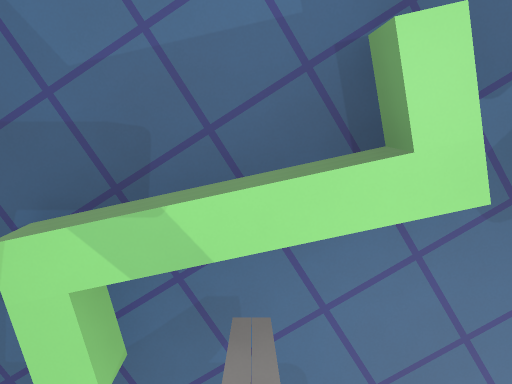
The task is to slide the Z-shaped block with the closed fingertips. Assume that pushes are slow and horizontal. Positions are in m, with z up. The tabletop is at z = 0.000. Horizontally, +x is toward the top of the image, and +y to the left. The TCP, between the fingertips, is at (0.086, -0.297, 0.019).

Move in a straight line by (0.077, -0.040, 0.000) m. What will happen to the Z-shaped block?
It slides, and turns counterclockwise by about 25° (seen from above).

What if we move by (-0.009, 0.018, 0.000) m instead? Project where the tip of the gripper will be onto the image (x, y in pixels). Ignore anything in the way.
(191, 356)
